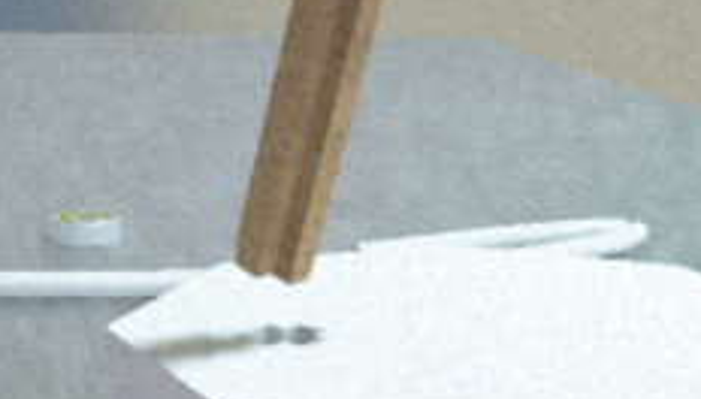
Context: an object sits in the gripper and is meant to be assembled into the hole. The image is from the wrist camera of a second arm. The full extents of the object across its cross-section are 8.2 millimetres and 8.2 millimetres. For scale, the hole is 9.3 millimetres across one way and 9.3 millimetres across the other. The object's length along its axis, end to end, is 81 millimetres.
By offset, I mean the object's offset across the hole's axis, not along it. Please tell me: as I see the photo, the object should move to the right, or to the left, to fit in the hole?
To the right
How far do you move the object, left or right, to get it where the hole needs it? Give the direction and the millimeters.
1.2 mm right
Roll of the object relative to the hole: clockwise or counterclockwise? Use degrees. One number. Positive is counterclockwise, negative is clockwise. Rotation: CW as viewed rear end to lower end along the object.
0
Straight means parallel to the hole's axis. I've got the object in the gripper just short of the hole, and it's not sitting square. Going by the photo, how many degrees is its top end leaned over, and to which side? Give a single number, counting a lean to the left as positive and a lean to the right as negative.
-14°
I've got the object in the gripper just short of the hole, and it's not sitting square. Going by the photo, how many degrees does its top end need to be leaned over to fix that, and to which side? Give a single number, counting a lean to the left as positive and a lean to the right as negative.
14°
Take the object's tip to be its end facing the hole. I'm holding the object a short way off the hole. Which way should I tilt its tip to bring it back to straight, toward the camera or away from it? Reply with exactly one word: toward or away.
toward
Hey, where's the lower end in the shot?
x=271, y=267
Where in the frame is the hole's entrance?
x=283, y=333
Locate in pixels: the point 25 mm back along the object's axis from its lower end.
x=325, y=46
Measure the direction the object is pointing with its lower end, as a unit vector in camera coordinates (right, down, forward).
[-0.31, 0.79, 0.53]
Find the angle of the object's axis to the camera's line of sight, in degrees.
65°
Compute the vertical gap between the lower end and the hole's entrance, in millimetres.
8.1 mm
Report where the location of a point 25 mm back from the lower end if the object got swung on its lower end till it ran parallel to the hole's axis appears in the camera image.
x=266, y=25
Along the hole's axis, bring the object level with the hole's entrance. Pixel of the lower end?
x=272, y=340
